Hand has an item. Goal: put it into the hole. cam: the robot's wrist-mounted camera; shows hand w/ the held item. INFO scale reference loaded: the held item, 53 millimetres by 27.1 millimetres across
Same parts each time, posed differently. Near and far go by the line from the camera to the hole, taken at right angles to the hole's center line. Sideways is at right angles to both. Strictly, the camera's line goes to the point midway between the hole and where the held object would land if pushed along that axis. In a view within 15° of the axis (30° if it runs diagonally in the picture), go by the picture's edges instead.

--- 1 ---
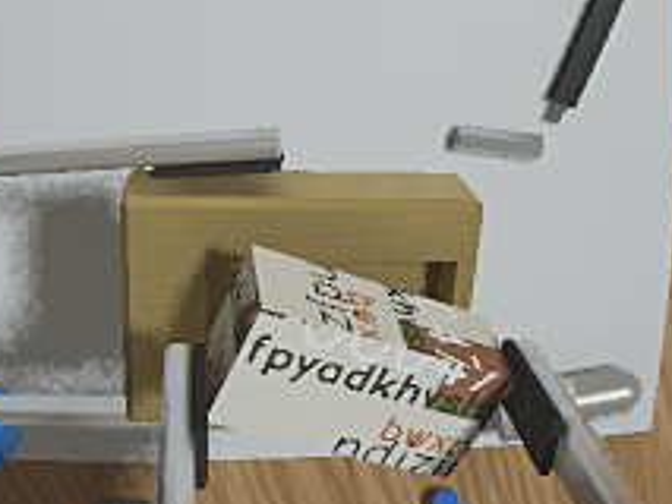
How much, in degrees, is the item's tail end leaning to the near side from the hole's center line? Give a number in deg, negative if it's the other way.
-8

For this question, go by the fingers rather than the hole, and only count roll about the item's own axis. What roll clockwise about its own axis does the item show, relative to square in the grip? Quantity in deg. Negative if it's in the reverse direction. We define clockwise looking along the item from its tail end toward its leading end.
20

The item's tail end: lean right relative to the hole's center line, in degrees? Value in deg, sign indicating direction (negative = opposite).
0
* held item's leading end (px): (345, 335)
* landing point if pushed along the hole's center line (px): (334, 294)
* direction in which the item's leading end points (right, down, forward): [-0.04, -0.47, 0.88]

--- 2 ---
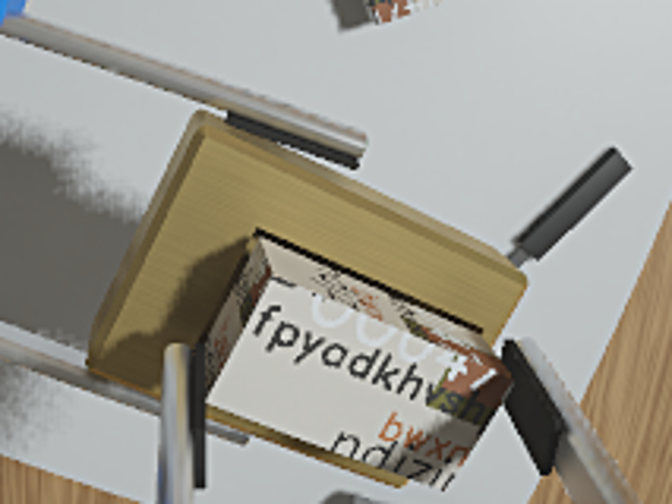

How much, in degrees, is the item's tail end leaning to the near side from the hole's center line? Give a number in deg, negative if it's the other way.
0

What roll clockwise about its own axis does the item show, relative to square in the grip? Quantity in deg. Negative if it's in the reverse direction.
25

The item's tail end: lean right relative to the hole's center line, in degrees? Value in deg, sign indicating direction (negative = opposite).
0
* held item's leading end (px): (344, 345)
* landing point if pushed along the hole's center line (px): (340, 336)
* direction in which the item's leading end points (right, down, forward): [-0.05, -0.27, 0.96]

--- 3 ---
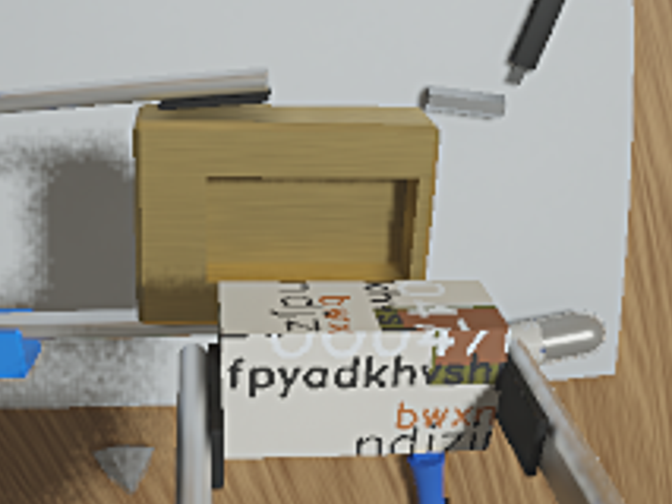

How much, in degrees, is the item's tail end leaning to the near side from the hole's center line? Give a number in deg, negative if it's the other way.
0

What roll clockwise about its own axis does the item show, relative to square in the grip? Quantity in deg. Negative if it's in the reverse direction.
0

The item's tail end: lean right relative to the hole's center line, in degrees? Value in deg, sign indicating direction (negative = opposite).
0
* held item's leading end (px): (347, 341)
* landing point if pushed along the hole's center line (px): (312, 231)
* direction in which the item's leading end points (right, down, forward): [-0.01, -0.35, 0.94]

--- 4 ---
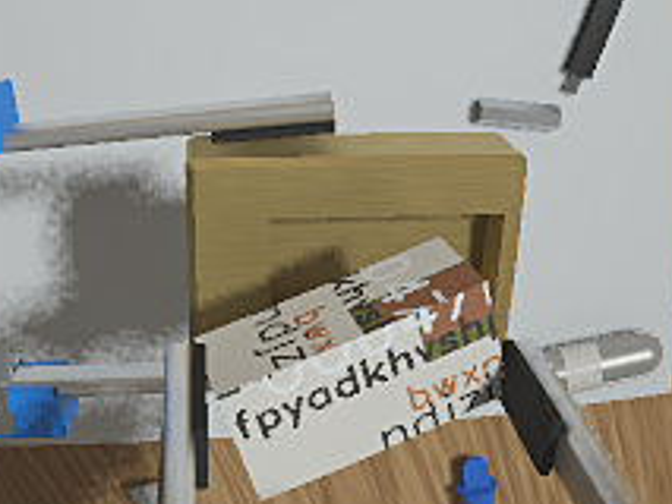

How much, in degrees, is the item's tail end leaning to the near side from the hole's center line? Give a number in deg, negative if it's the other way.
-5

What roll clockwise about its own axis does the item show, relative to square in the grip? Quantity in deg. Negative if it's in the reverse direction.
-20

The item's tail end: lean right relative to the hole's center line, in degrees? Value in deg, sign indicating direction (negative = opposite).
9
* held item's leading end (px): (336, 341)
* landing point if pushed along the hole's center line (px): (317, 277)
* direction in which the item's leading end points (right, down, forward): [-0.18, -0.36, 0.92]

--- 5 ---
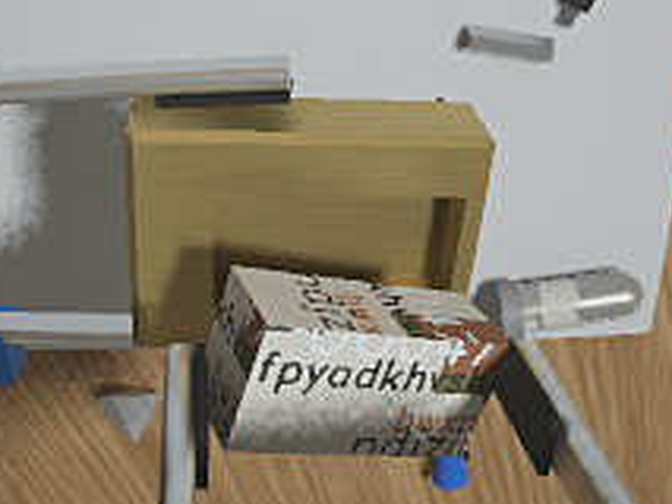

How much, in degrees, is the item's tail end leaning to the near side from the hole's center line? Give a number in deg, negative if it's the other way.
1

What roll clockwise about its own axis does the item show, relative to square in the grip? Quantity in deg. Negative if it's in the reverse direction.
15

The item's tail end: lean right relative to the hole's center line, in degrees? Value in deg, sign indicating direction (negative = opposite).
16
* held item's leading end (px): (333, 338)
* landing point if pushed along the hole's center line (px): (321, 269)
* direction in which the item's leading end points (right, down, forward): [-0.25, -0.41, 0.88]
